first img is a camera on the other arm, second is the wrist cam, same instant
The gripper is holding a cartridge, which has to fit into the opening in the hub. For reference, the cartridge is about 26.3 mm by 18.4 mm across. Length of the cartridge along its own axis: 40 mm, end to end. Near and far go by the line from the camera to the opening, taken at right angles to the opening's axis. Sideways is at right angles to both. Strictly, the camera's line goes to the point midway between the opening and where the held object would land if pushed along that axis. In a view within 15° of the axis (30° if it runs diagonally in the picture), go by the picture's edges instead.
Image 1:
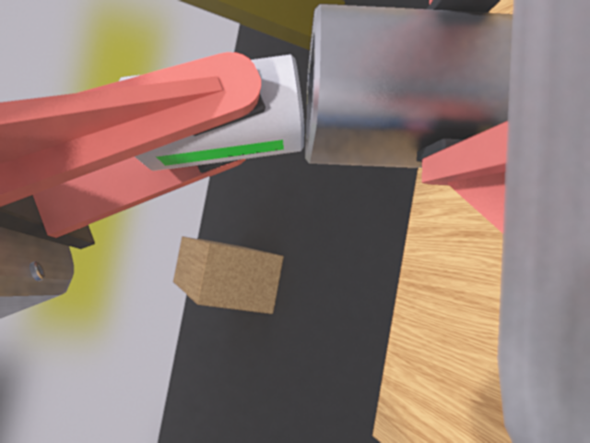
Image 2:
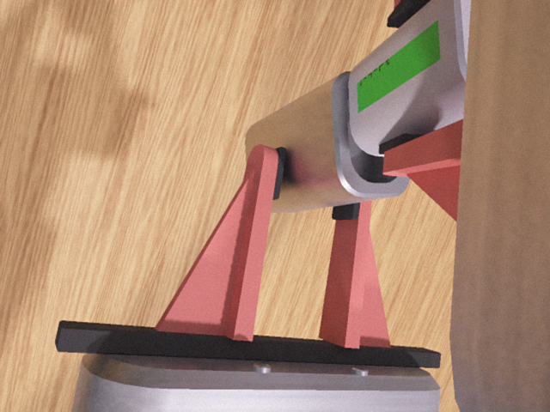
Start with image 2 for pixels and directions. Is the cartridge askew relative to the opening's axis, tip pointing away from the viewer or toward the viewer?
Away
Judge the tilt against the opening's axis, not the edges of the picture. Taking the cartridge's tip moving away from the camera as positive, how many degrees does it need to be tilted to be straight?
-8°
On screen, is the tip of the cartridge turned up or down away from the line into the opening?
down
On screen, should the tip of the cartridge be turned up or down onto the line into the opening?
up
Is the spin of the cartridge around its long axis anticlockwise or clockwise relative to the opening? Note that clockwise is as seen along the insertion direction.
Clockwise
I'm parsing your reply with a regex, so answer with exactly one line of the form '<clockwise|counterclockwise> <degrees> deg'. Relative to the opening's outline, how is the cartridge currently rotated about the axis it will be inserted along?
clockwise 4 deg
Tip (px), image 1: [299, 105]
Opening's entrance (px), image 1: [310, 90]
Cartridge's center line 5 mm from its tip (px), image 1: [278, 108]
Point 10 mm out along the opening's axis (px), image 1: [266, 88]
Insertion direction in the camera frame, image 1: [1.00, 0.04, 0.02]
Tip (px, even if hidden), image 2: [377, 109]
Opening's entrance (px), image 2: [375, 134]
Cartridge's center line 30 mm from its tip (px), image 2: [460, 58]
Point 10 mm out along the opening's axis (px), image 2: [402, 125]
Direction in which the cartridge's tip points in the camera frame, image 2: [-0.34, 0.14, 0.93]
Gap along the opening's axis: 2.3 mm
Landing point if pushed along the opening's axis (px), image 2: [372, 111]
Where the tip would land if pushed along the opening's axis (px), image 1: [308, 105]
